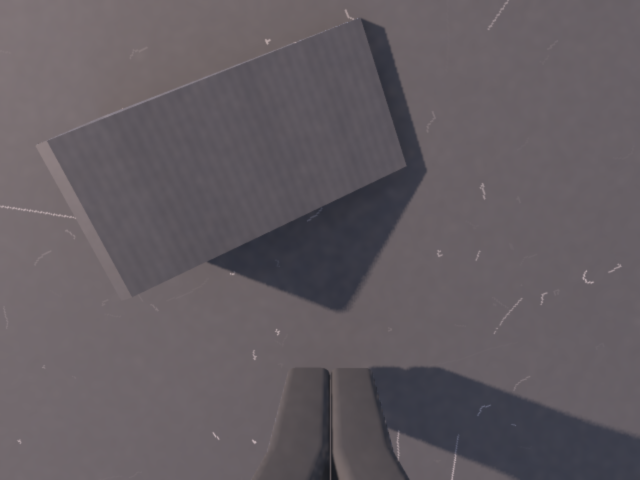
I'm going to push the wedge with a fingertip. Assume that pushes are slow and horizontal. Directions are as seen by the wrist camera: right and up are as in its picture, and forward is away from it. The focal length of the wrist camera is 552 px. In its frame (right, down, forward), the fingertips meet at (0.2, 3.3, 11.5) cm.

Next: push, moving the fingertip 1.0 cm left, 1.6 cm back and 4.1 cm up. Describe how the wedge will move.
It slides, and turns counterclockwise by about 15° (seen from above).
